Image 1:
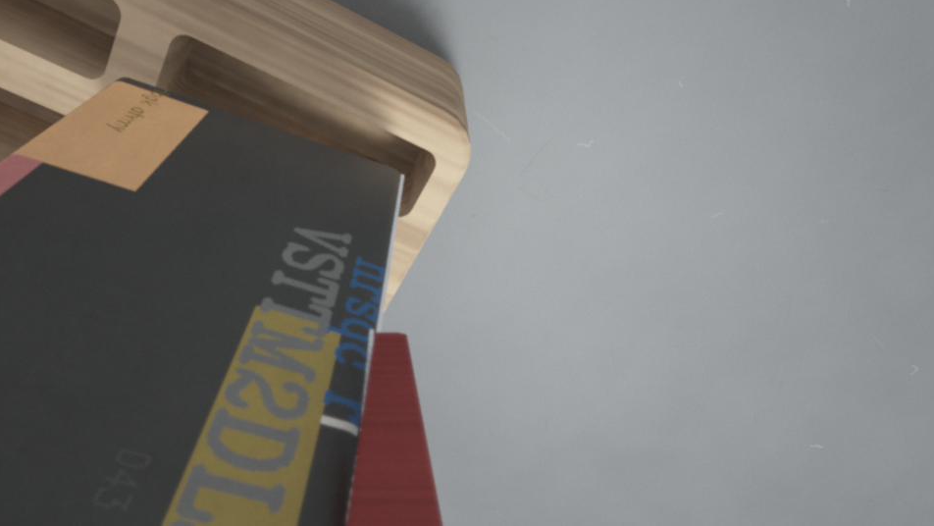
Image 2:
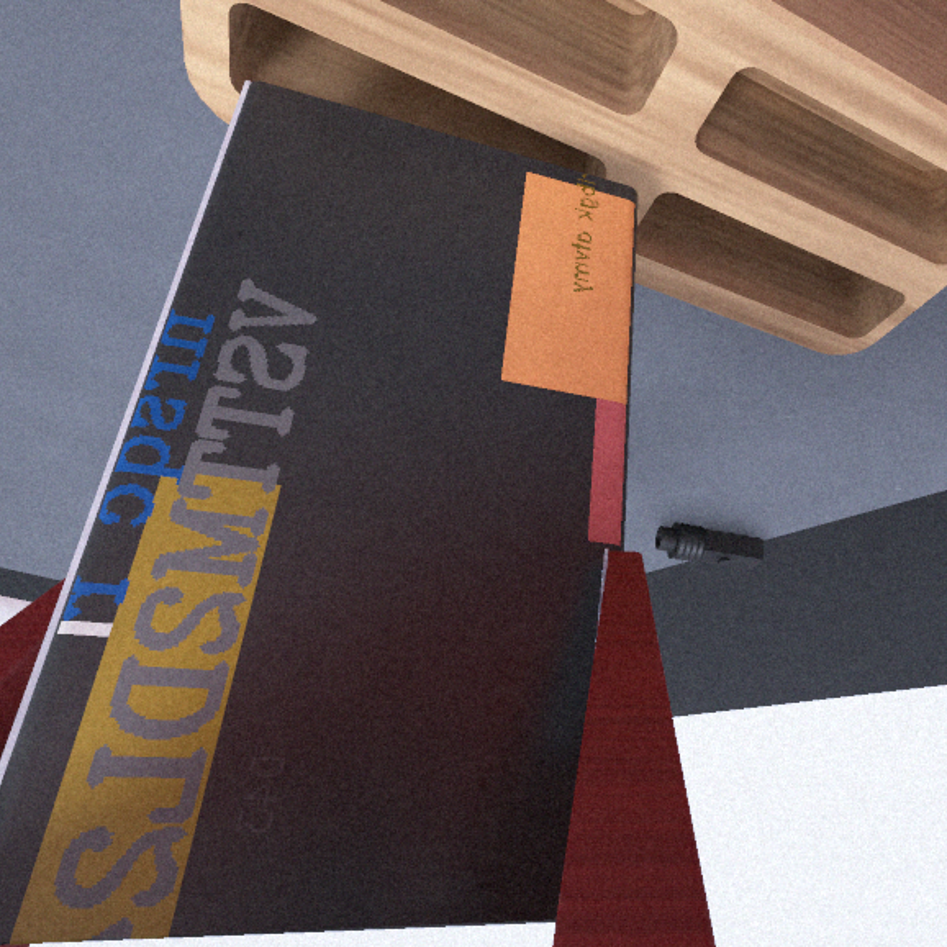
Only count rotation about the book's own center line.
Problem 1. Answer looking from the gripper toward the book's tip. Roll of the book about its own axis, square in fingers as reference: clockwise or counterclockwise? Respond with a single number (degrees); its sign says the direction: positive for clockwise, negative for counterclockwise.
20
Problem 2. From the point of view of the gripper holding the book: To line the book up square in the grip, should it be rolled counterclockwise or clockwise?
counterclockwise
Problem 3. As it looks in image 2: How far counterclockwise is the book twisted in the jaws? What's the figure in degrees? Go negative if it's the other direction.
-20
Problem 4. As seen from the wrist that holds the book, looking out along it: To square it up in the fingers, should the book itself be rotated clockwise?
no
